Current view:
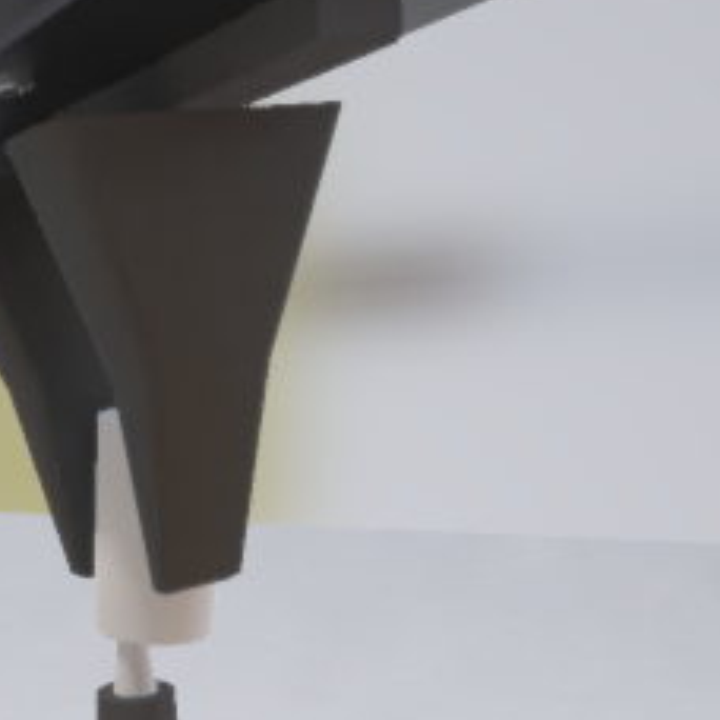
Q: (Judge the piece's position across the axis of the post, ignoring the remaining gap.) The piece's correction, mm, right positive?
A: -3 mm
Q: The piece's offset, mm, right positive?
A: 3 mm
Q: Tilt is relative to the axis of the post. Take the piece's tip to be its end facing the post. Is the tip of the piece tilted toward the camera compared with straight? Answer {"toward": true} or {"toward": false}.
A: {"toward": false}
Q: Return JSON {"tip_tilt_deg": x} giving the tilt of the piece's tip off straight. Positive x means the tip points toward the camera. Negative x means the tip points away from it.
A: {"tip_tilt_deg": -4}
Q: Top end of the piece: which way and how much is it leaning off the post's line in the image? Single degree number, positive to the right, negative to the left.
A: 5°
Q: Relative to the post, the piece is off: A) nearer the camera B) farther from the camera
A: A
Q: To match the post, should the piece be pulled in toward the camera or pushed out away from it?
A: Pushed out
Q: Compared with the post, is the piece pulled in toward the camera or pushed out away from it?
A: Pulled in
